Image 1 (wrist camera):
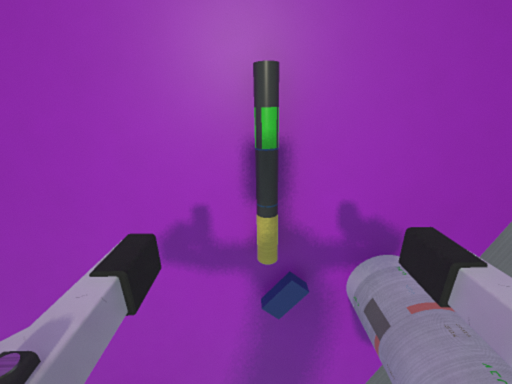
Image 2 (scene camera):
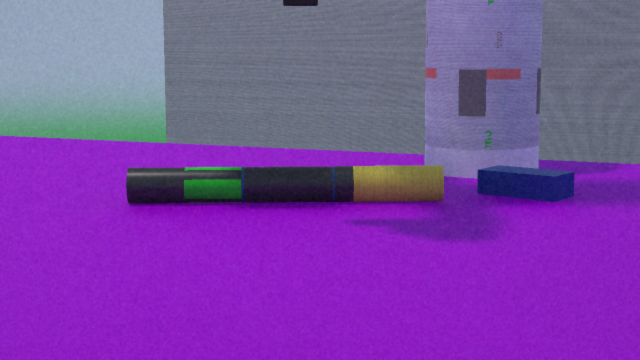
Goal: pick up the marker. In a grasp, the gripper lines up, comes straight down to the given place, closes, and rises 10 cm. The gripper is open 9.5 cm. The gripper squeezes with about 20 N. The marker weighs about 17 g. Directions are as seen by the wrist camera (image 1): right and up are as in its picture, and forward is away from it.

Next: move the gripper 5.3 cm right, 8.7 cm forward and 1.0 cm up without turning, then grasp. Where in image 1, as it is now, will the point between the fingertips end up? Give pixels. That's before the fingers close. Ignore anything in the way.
(338, 207)

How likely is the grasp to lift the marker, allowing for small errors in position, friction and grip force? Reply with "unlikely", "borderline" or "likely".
unlikely
